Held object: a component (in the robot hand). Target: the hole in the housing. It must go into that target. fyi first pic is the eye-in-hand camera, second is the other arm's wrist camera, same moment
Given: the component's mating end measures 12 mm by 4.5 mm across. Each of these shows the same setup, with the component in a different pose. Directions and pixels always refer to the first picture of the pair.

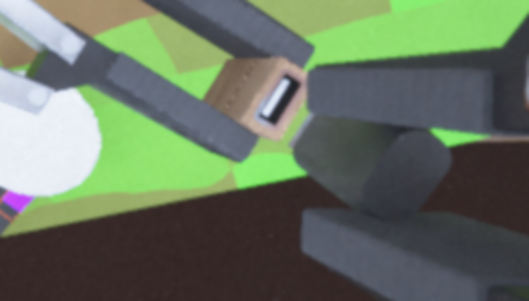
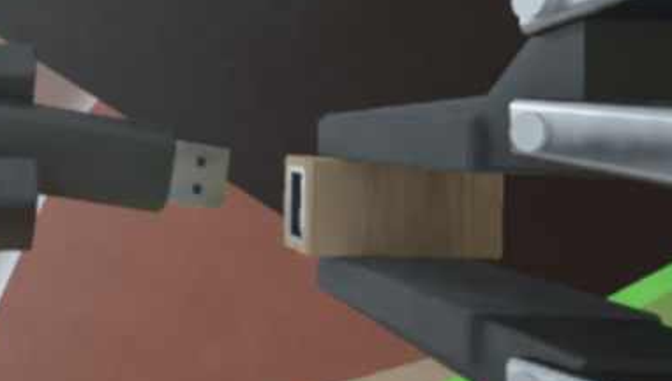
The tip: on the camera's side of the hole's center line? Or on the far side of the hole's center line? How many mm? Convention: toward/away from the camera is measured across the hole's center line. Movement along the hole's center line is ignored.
Far side, 1.9 mm
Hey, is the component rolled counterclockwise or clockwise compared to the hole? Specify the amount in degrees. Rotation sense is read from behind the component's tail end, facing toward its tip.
Counterclockwise, 1°
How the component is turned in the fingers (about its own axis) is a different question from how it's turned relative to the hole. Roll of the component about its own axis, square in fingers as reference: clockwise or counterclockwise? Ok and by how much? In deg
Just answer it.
Clockwise, 30°
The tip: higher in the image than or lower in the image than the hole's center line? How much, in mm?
Lower, 5.5 mm

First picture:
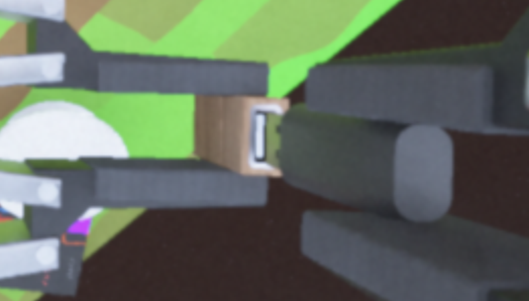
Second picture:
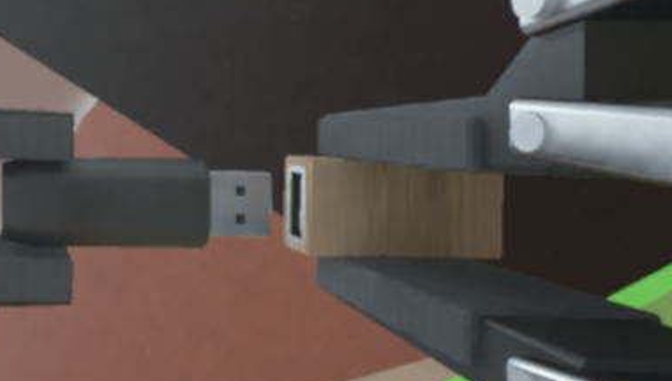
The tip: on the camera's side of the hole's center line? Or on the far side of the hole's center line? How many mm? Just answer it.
0.0 mm
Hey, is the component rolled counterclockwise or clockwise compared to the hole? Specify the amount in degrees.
0°
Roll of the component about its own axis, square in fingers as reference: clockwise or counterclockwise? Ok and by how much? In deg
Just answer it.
0°
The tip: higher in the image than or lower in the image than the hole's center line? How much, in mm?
0.0 mm

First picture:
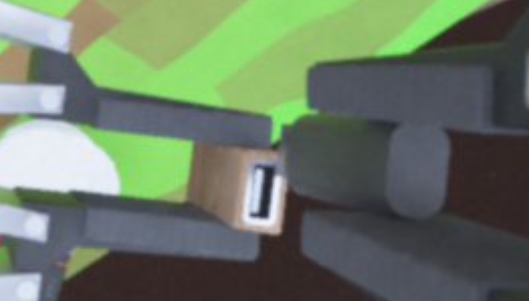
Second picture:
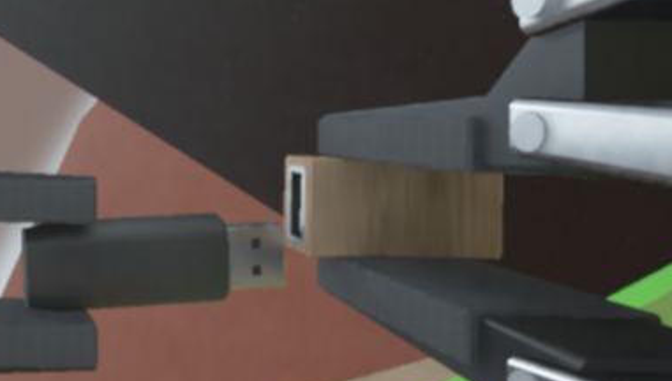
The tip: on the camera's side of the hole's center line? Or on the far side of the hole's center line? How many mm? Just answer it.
Far side, 1.7 mm
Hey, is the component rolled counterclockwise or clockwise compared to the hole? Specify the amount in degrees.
Clockwise, 1°
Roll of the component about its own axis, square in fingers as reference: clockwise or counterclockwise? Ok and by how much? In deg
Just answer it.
Clockwise, 6°
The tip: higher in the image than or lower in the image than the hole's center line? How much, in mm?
Higher, 10.6 mm

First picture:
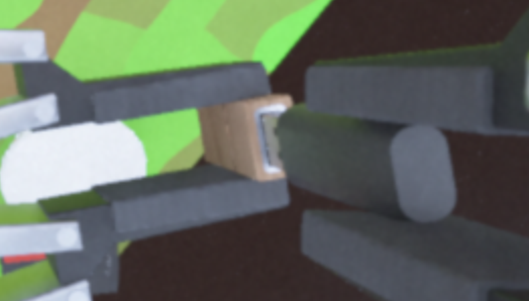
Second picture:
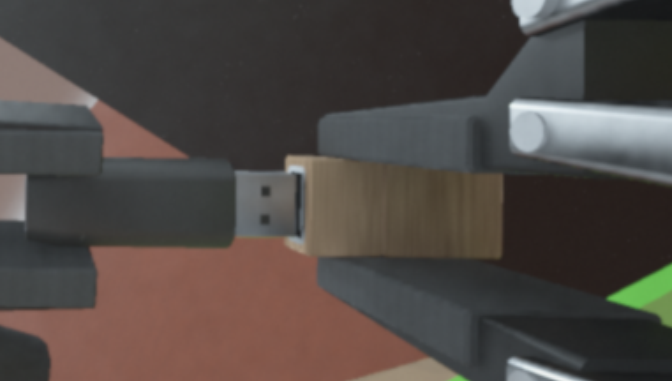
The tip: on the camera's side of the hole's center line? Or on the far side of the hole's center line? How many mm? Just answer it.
Camera's side, 0.2 mm
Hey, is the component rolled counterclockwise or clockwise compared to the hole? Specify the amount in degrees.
0°
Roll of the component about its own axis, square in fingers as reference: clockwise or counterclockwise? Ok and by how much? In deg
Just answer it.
Counterclockwise, 11°
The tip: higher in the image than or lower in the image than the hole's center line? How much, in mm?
Lower, 0.1 mm
